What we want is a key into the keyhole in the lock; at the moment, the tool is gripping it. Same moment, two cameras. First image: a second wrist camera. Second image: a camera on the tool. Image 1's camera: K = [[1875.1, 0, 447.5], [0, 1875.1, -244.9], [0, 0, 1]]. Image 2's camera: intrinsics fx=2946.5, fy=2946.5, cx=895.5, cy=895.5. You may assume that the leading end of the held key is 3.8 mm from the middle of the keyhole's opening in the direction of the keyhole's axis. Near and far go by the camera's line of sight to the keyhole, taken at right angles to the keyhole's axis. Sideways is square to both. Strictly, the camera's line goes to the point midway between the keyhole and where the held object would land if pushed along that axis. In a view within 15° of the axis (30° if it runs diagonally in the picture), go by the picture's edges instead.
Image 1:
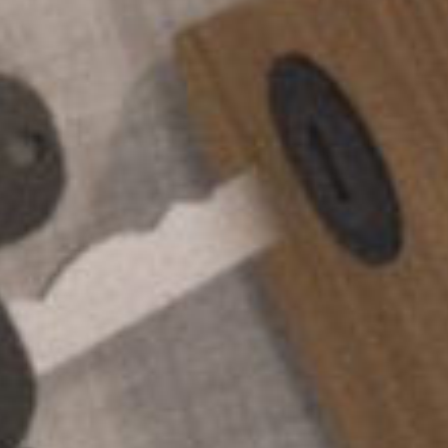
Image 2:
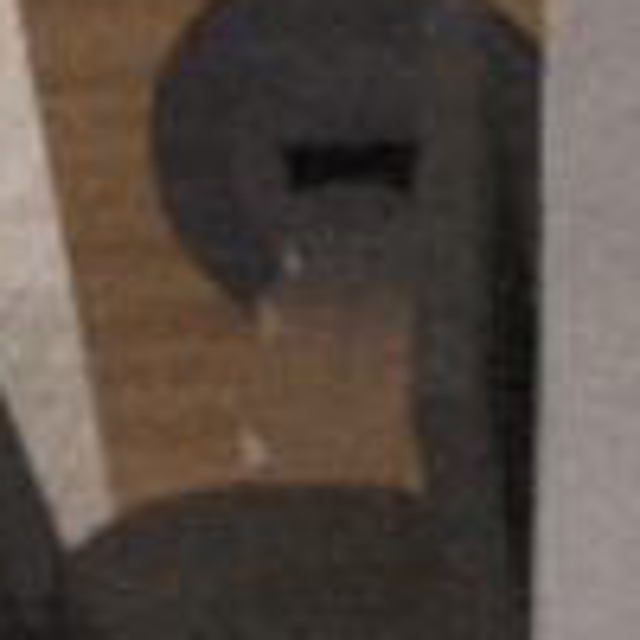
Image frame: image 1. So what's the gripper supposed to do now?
It's lined up and straight, so slide it straight in.
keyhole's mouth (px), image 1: (327, 162)
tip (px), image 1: (293, 180)
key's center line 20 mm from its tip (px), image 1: (107, 283)
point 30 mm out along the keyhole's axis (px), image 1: (46, 316)
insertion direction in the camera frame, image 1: [0.81, -0.36, 0.47]
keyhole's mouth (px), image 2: (364, 166)
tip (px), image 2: (357, 203)
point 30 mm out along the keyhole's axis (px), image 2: (304, 474)
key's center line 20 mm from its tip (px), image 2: (320, 406)
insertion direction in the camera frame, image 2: [-0.05, -0.65, 0.76]
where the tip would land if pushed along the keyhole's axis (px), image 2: (364, 169)
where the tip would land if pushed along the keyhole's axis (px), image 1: (327, 162)
